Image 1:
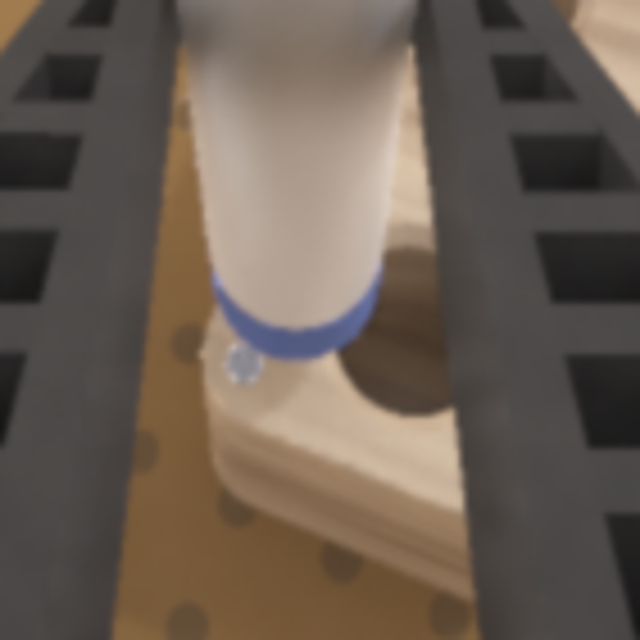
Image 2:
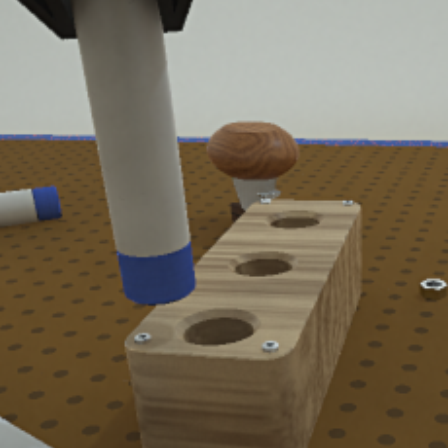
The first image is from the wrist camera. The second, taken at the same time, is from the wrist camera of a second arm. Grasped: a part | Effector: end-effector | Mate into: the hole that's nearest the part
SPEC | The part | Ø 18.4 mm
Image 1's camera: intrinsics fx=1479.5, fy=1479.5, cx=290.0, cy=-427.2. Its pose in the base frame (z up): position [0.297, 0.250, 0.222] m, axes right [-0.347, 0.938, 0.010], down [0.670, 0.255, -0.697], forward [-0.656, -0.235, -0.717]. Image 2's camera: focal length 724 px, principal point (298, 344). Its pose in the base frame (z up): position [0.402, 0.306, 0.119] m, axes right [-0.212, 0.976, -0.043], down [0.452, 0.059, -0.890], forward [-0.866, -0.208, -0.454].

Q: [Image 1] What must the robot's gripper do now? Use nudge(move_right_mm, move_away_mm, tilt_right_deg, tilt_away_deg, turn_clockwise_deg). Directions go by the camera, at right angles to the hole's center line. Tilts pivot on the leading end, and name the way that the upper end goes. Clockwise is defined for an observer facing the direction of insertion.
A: nudge(13.8, 0.3, 0, 2, 0)
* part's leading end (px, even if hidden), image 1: (295, 273)
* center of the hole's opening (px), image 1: (412, 323)
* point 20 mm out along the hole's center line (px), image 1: (425, 261)
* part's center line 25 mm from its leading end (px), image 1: (296, 195)
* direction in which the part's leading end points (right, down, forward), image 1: [0.00, 0.67, 0.74]
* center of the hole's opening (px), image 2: (217, 326)
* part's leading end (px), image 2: (160, 291)
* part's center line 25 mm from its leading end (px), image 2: (146, 198)
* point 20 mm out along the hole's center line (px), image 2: (210, 254)
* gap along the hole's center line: 11 mm
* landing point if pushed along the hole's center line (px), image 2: (166, 328)
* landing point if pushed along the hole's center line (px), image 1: (294, 306)

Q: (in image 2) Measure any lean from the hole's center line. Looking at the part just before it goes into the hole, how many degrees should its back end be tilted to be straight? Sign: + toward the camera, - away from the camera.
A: -2°

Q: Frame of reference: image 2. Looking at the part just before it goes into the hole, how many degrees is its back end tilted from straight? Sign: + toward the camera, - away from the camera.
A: +2°

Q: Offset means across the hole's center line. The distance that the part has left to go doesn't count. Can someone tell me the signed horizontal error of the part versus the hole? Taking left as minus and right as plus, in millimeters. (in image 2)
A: -14 mm

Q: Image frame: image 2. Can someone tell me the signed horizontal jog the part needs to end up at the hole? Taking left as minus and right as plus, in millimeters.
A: +14 mm
